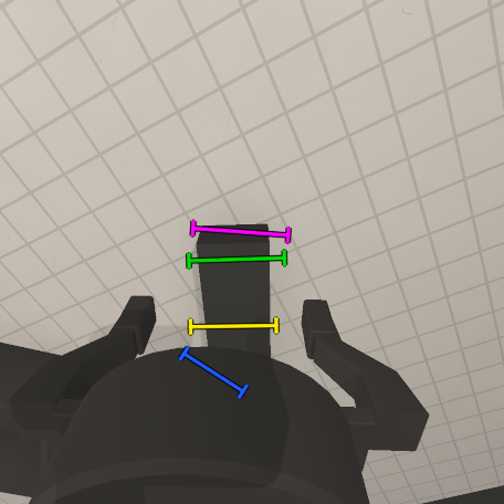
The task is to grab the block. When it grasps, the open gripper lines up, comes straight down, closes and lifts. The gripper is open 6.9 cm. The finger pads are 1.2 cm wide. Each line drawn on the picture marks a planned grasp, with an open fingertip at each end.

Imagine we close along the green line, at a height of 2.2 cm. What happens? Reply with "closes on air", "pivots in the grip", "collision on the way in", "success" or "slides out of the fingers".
success
